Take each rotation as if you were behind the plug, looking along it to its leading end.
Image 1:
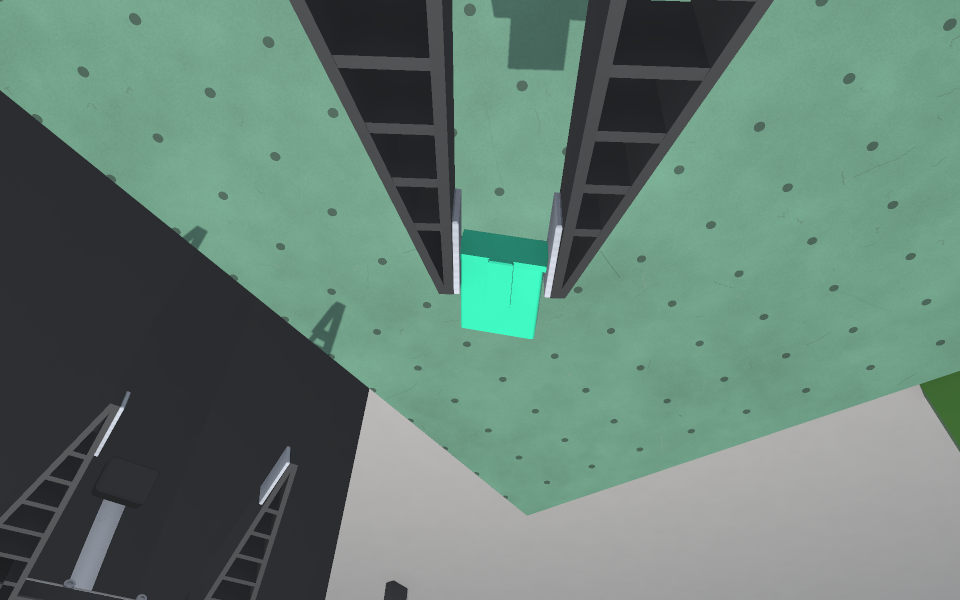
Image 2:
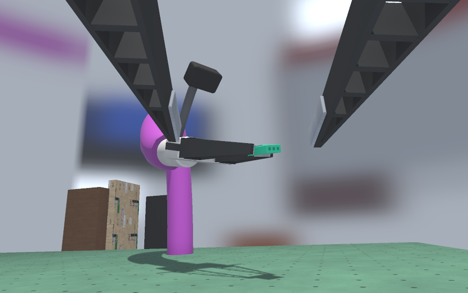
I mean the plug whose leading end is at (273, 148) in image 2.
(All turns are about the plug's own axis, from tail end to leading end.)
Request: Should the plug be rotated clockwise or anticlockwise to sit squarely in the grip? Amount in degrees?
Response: 9° anticlockwise
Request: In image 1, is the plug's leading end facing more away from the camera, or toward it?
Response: away
